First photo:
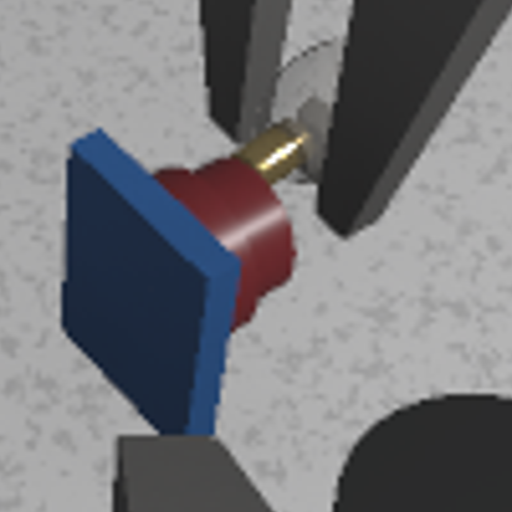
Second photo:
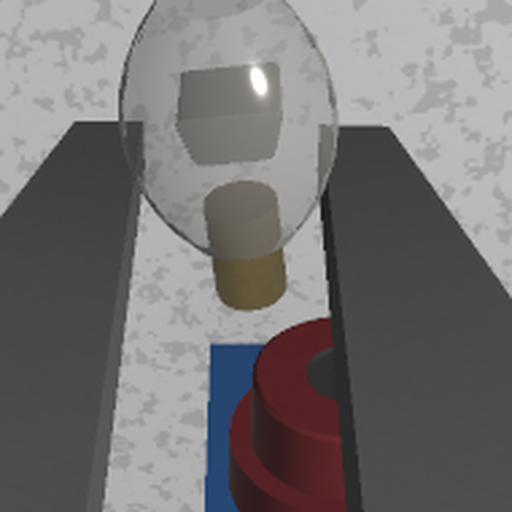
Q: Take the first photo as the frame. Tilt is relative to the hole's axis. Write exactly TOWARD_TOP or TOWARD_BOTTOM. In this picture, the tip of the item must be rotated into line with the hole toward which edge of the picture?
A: TOWARD_TOP
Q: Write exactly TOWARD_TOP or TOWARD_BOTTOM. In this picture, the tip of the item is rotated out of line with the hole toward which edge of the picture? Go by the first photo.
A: TOWARD_BOTTOM
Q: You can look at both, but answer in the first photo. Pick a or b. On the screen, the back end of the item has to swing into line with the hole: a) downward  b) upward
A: a
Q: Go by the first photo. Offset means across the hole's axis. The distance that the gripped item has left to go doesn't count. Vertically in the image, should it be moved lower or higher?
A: Lower
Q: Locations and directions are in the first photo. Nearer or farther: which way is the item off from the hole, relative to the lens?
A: Farther
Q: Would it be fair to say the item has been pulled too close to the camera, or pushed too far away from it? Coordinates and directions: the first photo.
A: pushed
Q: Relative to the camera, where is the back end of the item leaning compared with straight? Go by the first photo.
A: Away from the camera
